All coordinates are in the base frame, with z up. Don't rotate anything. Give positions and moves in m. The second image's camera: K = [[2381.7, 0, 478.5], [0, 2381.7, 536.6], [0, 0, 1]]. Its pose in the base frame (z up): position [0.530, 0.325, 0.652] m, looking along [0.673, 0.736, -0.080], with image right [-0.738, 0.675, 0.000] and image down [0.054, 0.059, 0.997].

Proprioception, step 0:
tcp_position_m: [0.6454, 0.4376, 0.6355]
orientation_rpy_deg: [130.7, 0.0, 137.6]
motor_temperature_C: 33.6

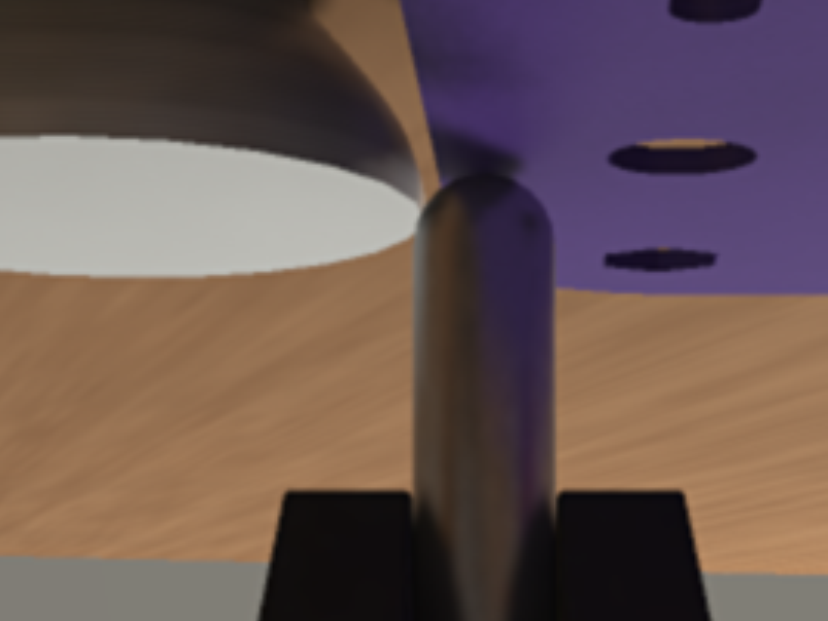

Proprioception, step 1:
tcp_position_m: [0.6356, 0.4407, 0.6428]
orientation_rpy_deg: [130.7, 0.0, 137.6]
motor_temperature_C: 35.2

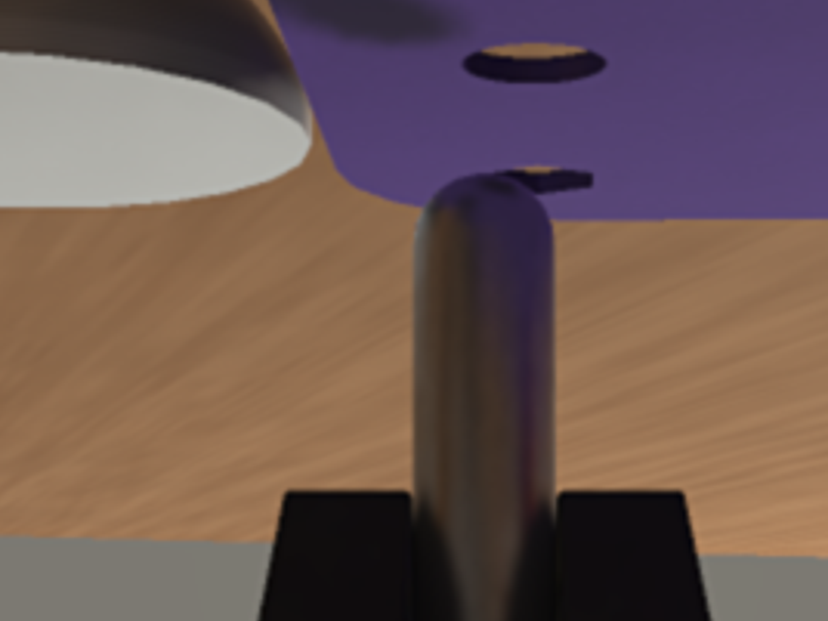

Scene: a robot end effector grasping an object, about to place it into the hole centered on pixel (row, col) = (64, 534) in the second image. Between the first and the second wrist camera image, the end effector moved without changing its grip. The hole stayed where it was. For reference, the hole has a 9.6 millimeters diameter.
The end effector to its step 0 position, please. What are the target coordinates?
[0.6454, 0.4376, 0.6355]

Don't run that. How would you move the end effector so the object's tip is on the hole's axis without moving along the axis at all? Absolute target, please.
[0.6331, 0.4428, 0.6428]
